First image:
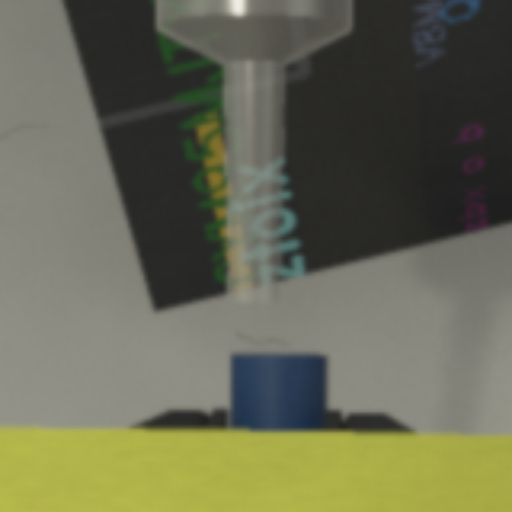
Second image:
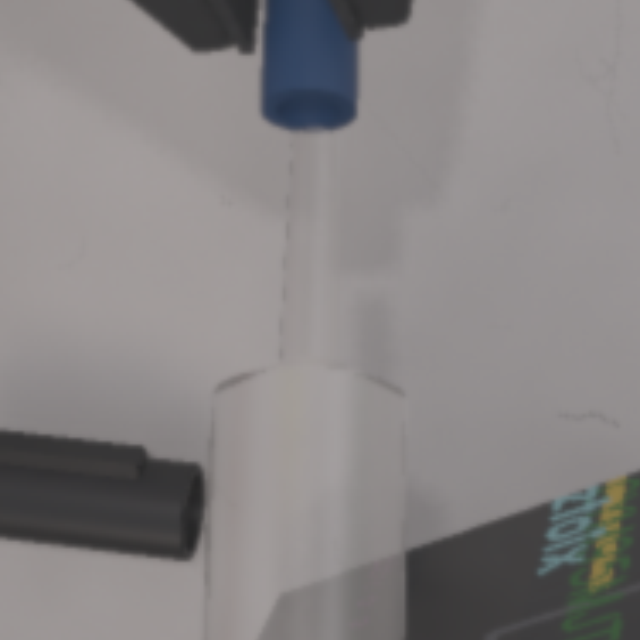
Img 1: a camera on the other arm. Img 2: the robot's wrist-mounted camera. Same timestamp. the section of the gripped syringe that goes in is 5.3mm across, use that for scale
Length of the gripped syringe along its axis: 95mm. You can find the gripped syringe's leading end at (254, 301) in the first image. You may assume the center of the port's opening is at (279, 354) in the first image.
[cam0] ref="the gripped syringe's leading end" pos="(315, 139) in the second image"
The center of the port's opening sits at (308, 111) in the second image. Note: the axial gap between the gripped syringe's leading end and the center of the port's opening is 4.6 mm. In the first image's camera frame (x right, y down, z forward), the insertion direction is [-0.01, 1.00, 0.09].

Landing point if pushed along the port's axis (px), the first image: (253, 355)
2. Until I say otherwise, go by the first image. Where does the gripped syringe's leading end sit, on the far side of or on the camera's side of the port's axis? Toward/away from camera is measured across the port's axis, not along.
Camera's side
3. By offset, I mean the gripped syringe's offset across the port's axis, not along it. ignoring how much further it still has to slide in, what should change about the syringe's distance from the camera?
make it farther
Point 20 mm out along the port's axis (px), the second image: (301, 327)
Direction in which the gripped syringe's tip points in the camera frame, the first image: [0.00, 1.00, 0.09]
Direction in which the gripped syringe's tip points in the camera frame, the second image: [0.02, -0.99, 0.16]
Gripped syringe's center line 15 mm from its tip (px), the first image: (254, 127)
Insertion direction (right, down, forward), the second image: [0.03, -0.99, 0.15]
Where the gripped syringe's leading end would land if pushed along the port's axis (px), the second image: (317, 89)
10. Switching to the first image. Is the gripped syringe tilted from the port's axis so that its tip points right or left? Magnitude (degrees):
0.6° right
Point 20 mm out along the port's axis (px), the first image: (282, 128)
